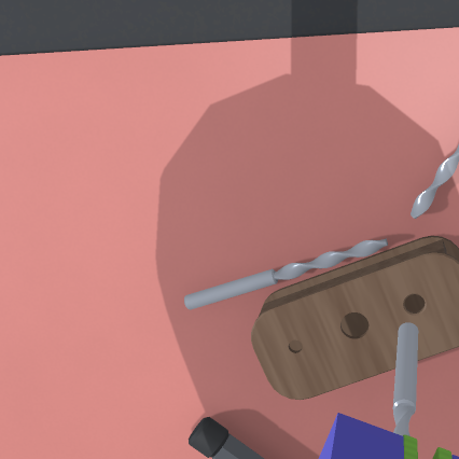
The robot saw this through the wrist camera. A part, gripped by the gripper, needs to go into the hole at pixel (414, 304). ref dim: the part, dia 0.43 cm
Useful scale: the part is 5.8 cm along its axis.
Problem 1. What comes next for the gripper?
Tilt the part's rear end 2.0° right and 11.5° to the near side, pivoting on its leading end. Move the part 1.6 mm right and 8.5 mm to the far side. Then push it straight in.
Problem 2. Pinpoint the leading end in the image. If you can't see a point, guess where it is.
(408, 329)
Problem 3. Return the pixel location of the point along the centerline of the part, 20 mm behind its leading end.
(405, 388)
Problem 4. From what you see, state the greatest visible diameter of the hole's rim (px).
21
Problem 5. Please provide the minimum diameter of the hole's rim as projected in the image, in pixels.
19
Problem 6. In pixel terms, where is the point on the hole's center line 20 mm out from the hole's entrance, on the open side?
(415, 334)
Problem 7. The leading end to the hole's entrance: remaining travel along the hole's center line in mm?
37.6 mm
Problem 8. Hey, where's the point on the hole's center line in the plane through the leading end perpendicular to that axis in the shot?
(416, 366)
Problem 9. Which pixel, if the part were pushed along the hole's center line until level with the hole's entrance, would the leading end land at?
(408, 273)
